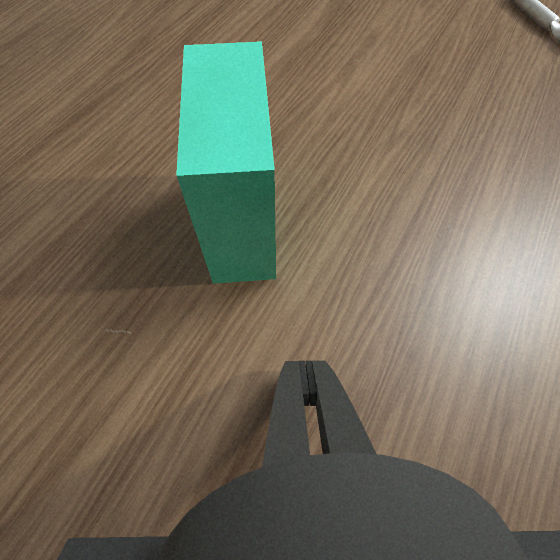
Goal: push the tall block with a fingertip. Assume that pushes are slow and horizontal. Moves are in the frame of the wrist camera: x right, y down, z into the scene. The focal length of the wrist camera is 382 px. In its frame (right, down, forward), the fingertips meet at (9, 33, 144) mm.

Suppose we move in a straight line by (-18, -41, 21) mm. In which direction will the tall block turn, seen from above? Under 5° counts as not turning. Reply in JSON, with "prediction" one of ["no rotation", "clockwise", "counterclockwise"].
{"prediction": "no rotation"}

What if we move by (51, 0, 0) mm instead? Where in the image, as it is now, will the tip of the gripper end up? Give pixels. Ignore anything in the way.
(440, 366)
